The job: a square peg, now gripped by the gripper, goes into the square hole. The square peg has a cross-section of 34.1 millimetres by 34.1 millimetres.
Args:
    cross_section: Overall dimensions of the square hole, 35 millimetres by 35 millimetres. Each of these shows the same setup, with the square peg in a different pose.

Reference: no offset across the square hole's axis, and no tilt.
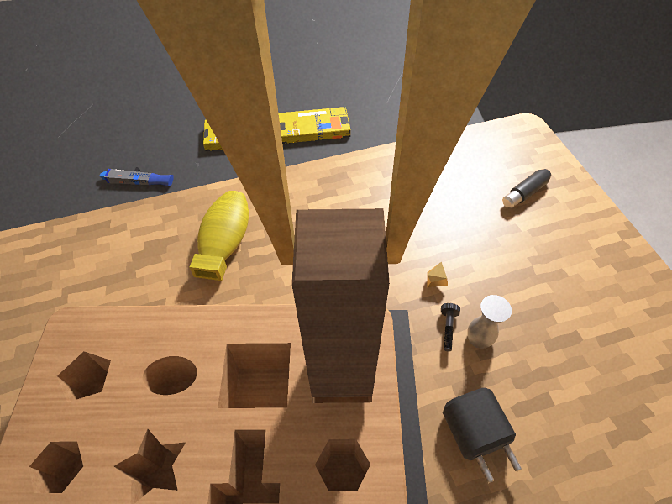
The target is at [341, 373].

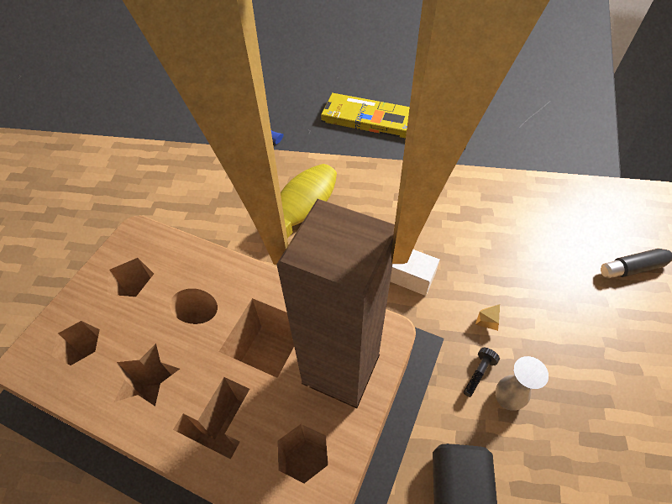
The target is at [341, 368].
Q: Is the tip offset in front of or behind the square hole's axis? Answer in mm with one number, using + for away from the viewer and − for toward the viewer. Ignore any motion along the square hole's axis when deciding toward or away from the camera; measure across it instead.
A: 0
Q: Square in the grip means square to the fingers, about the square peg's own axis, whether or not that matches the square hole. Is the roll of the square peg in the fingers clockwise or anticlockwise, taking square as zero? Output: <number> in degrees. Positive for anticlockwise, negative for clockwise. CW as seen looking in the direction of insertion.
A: -25

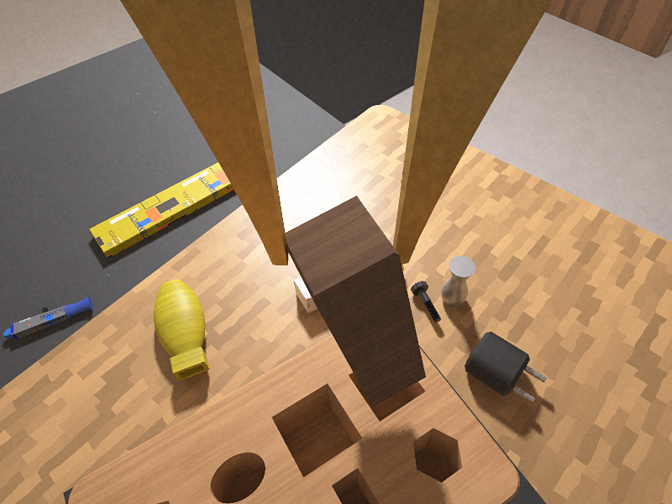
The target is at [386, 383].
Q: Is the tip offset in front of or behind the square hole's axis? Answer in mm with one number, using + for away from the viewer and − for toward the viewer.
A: -3
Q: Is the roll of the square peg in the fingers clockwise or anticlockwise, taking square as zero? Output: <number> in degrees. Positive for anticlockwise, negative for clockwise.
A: 25

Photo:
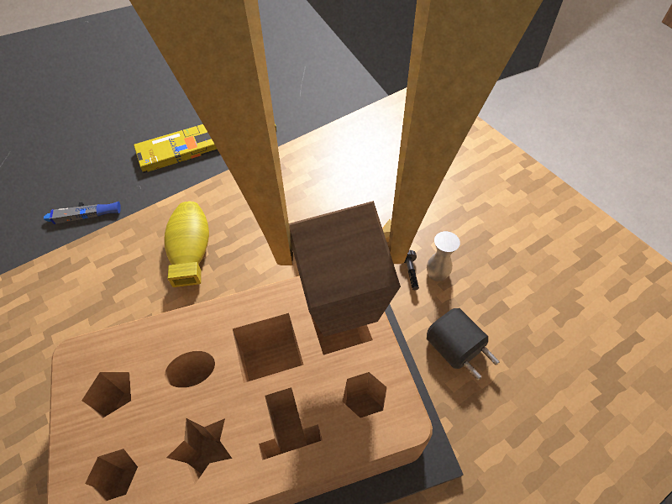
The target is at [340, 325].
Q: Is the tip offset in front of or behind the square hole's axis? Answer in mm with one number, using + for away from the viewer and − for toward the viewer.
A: -3
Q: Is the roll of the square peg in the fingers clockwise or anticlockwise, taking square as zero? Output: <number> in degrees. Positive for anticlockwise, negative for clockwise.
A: 15

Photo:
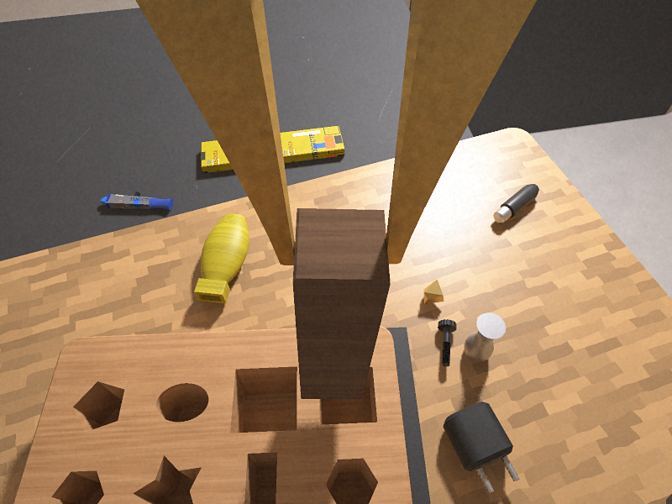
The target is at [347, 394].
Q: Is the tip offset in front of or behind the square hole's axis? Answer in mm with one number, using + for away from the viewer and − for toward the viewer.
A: 5
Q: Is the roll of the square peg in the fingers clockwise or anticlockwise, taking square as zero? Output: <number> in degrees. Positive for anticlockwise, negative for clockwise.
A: 0

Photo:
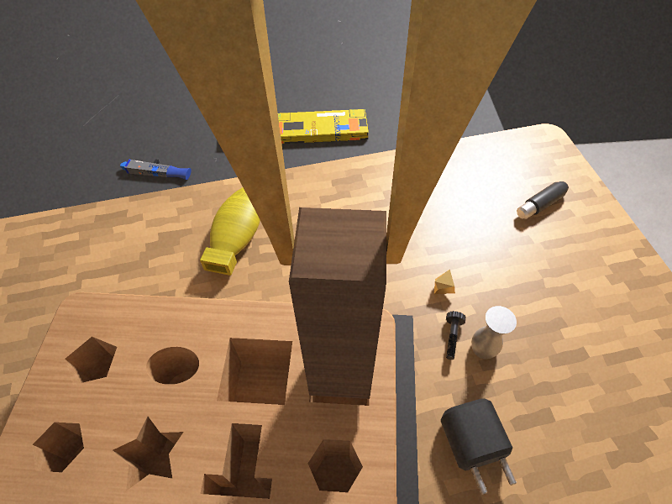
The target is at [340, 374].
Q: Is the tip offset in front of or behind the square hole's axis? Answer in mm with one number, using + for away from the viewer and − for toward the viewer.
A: 0
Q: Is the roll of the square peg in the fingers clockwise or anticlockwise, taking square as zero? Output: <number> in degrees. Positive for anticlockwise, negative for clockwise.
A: -4

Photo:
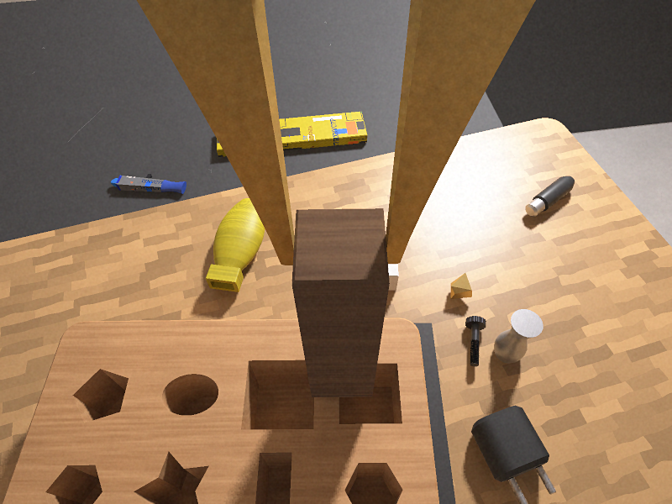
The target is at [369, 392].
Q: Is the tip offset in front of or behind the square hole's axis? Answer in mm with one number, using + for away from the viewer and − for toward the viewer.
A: 12
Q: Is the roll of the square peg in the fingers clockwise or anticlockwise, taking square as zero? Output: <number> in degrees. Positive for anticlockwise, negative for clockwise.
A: 0

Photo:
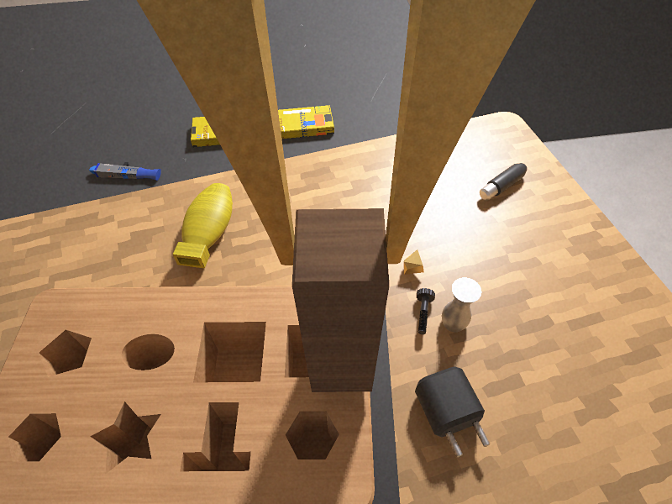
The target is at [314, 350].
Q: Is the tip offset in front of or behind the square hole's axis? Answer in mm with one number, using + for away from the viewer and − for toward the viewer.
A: -13
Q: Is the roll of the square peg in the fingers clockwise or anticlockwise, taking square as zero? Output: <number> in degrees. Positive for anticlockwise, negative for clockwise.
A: 0
